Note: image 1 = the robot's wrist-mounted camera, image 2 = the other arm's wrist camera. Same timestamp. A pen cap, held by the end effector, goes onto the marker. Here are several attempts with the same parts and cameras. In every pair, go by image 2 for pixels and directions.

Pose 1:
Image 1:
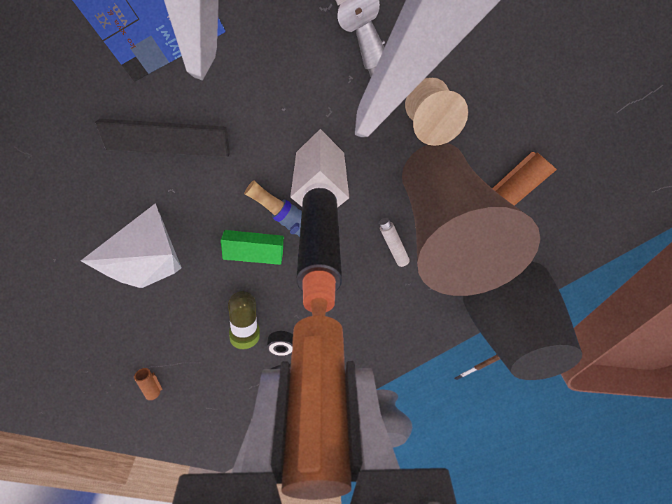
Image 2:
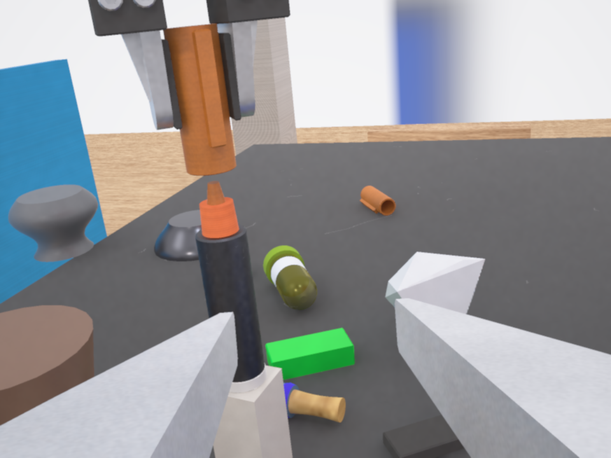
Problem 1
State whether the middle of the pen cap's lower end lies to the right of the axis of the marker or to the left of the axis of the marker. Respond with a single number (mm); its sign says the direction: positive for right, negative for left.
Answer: 0.1

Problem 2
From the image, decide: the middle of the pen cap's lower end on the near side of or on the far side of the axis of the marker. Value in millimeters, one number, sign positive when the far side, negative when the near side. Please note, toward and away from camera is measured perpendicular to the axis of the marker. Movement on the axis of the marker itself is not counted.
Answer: 0.0

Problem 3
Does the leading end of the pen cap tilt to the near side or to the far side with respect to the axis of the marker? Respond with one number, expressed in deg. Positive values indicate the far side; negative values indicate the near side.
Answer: 0.0
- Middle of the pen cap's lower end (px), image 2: [211, 169]
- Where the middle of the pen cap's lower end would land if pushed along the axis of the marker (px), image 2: [213, 182]

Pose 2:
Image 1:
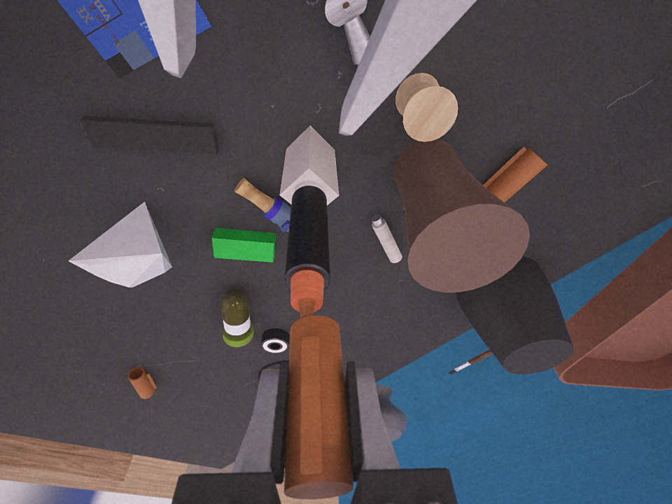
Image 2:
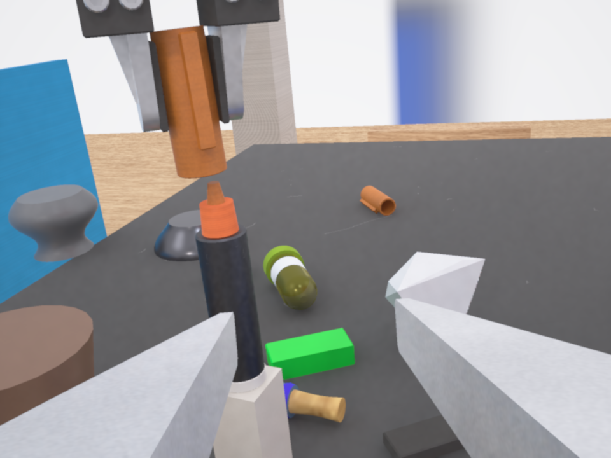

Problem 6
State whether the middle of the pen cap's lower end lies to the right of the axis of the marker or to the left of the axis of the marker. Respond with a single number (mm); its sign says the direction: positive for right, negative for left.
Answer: -2.7

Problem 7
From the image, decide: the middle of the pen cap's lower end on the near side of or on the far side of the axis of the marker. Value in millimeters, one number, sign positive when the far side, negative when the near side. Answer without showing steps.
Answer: -0.4
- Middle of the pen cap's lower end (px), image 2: [202, 171]
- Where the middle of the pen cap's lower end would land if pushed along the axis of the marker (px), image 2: [204, 184]

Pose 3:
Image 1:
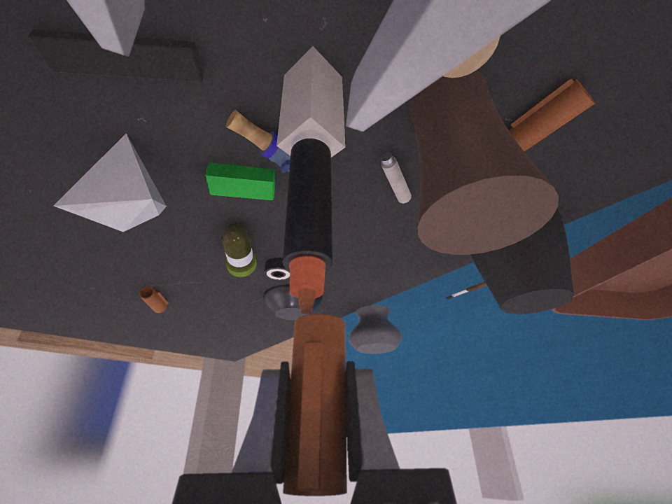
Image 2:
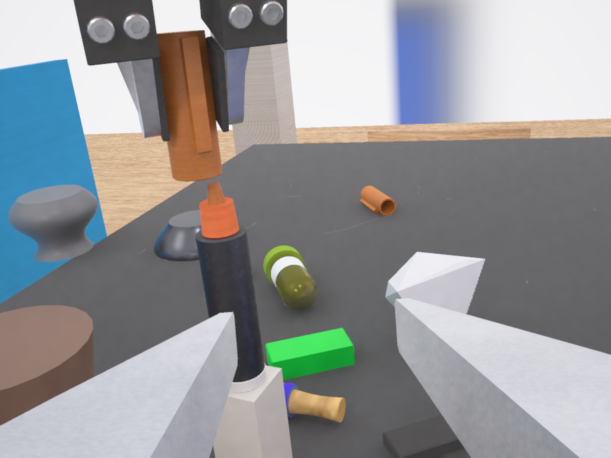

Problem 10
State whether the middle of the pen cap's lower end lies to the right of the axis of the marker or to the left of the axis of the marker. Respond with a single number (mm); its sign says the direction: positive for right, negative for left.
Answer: -4.2

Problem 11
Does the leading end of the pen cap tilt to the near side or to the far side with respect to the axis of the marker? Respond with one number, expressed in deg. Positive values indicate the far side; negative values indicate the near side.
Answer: -0.2
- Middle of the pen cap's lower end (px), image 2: [197, 174]
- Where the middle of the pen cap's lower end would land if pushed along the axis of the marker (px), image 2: [199, 184]

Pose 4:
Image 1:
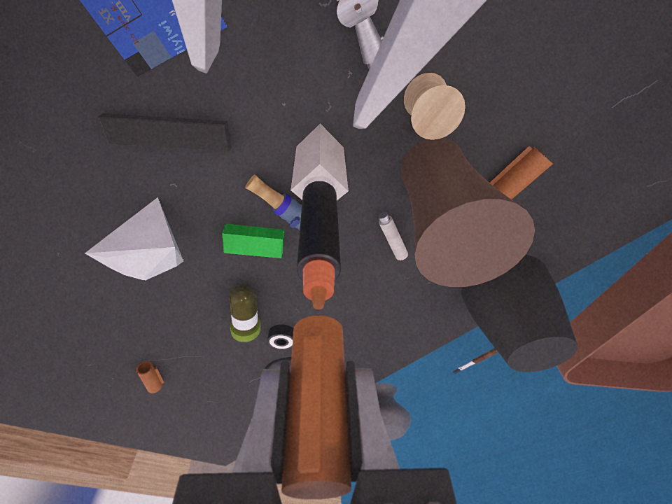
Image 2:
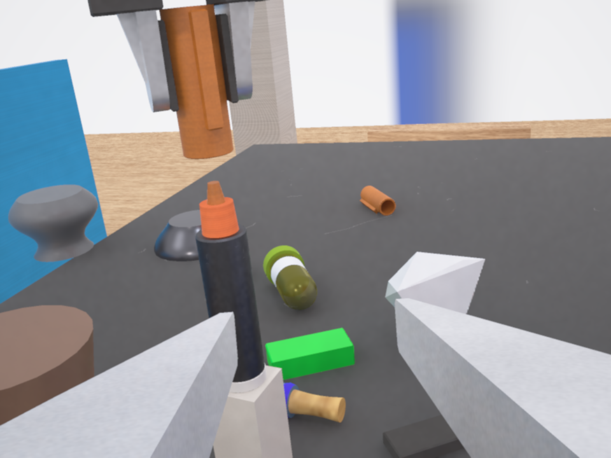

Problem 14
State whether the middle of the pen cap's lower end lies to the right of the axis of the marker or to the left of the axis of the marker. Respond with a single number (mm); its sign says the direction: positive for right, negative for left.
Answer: 0.0

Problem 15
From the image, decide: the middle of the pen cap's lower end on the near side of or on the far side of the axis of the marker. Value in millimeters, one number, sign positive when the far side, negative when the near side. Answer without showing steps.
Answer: 0.0

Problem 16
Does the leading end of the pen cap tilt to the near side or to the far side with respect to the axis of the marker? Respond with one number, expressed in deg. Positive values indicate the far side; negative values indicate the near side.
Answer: 0.0
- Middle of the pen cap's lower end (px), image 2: [208, 152]
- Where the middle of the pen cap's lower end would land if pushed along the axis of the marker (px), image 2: [213, 182]

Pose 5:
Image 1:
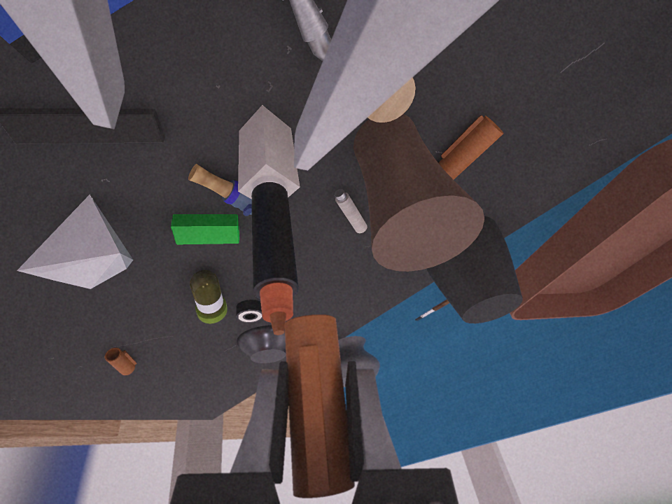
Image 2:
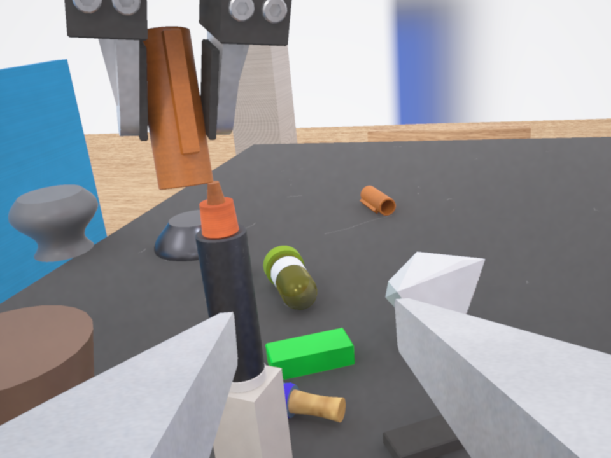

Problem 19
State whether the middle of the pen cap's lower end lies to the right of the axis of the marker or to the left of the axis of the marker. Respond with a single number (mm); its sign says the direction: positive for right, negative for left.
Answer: -7.7

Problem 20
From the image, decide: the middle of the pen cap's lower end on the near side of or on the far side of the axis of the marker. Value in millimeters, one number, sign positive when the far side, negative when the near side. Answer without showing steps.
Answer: -15.5

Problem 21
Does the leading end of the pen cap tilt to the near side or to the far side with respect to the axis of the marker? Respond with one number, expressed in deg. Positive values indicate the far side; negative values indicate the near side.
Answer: -13.1
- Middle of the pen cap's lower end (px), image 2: [186, 185]
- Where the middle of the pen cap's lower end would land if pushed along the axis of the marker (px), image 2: [189, 200]
